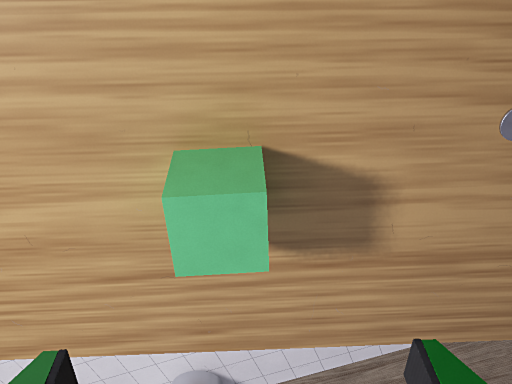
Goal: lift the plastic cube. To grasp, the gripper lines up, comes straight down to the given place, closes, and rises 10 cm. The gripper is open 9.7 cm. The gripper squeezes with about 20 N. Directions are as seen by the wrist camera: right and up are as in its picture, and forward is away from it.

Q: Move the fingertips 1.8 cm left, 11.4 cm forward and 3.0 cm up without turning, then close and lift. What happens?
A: It's held firmly, and lifts cleanly.

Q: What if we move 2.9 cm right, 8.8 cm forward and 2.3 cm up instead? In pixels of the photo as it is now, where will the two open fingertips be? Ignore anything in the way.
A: (207, 248) and (405, 243)

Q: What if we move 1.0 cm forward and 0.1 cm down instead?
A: (87, 356) and (396, 347)

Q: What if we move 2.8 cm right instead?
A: (170, 366) and (501, 356)

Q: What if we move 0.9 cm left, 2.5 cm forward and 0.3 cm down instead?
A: (76, 347) and (357, 338)
